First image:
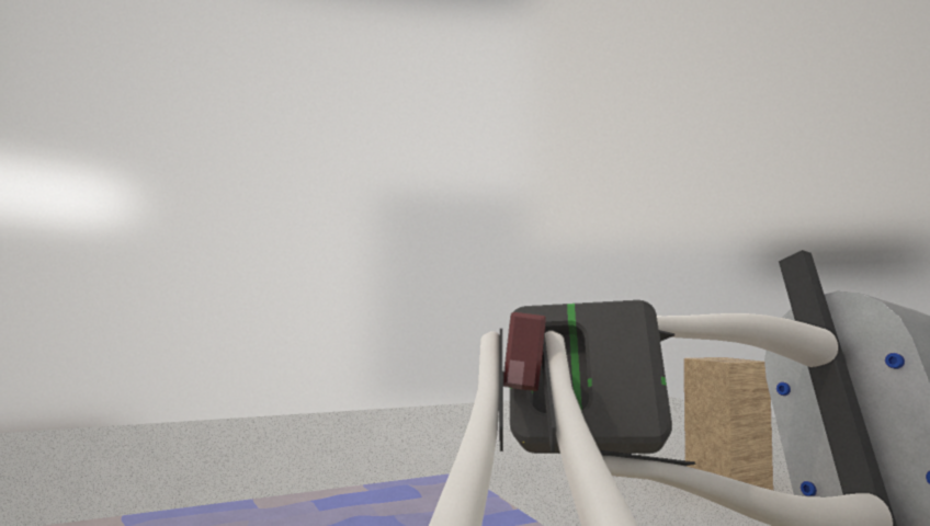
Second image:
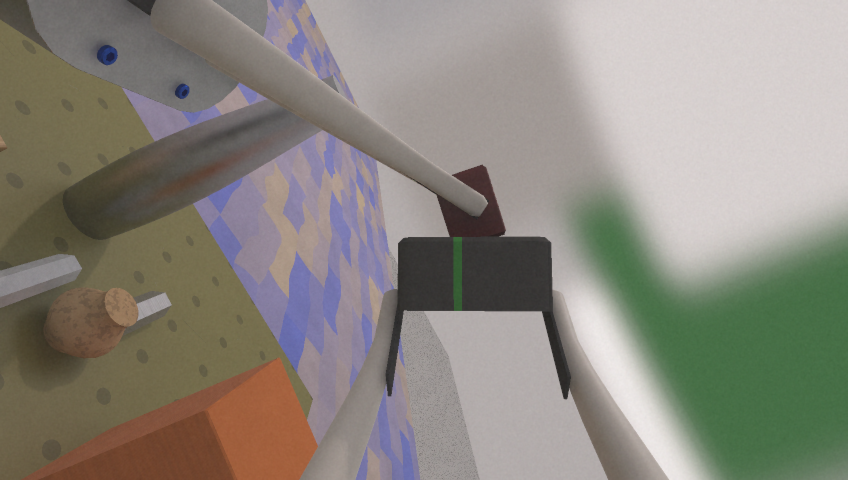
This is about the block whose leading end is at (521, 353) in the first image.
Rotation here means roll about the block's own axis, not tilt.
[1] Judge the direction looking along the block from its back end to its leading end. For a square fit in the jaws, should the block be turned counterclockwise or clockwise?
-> counterclockwise

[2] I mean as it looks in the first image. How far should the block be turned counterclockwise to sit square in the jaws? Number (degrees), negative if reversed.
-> +7.2

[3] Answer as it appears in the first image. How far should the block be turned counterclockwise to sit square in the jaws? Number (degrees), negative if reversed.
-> +7.2

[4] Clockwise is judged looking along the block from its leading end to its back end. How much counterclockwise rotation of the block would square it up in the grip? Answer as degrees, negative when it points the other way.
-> -7.2
